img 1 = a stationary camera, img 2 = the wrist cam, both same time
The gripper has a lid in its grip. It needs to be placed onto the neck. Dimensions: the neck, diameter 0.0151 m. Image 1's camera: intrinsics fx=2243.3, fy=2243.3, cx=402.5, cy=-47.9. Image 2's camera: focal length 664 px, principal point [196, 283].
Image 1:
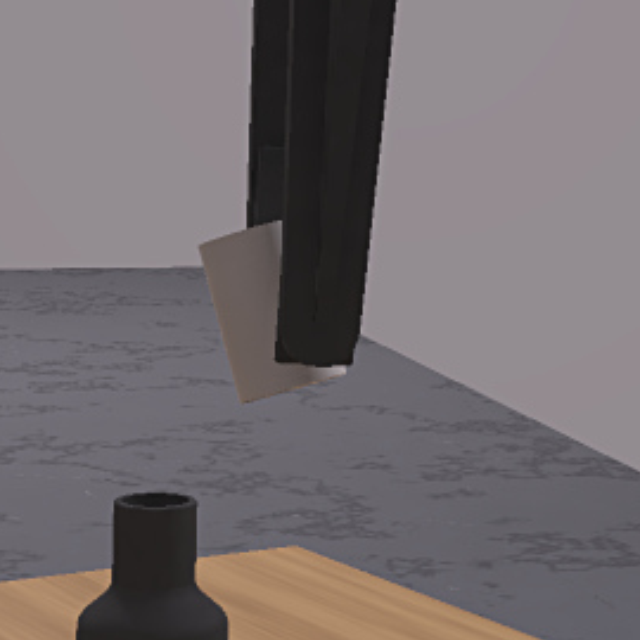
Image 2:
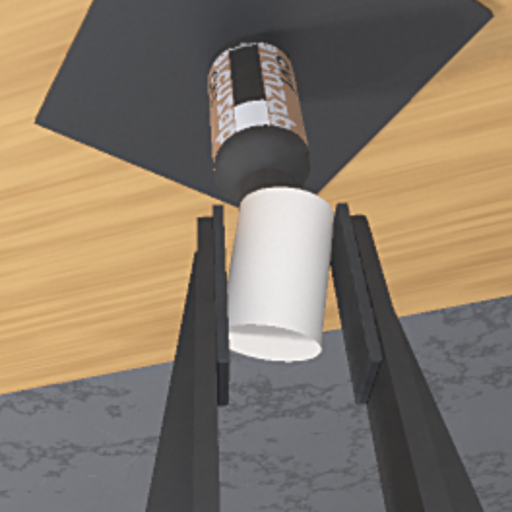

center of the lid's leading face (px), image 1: [293, 389]
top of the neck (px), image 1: [155, 500]
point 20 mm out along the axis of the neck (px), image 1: [158, 388]
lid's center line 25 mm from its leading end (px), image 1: [257, 257]
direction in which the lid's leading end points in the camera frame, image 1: [0.27, 0.95, -0.16]
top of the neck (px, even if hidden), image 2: [269, 227]
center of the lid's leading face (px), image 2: [286, 212]
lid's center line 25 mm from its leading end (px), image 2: [272, 320]
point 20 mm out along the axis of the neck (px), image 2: [277, 287]
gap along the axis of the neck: 19.2 mm
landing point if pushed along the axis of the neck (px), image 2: [277, 152]
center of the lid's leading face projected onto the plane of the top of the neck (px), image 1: [291, 494]
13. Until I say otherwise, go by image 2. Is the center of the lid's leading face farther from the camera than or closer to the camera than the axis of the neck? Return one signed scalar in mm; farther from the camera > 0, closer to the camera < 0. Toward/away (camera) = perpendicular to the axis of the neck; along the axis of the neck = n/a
-24.7
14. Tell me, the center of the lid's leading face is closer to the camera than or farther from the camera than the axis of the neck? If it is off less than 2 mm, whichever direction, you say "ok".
closer
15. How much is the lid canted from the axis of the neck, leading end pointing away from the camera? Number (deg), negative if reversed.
-12.3
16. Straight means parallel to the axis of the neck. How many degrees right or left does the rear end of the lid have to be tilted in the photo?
13.8° right.
